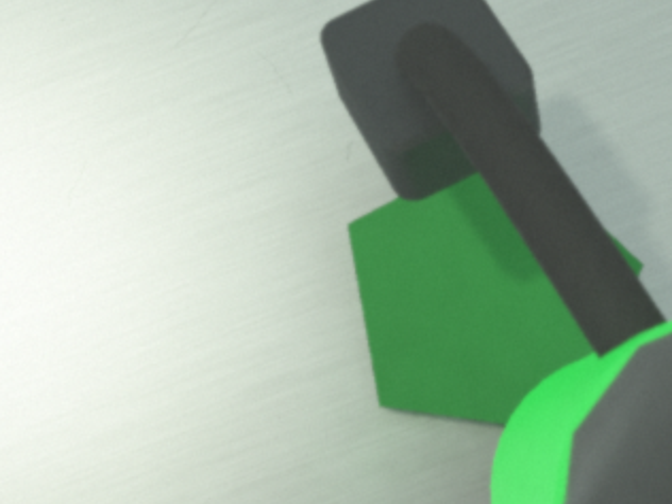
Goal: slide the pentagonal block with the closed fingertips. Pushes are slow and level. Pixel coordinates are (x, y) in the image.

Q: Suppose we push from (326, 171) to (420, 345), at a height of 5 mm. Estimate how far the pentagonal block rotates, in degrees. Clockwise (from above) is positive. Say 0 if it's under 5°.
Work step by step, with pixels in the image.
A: In the image, it goes mostly down.
The center of mass is at (487, 294).
The push's line passes left of the center of mass.
Pushing down, left of the center of mass, turns it counterclockwise.
Answer: -34
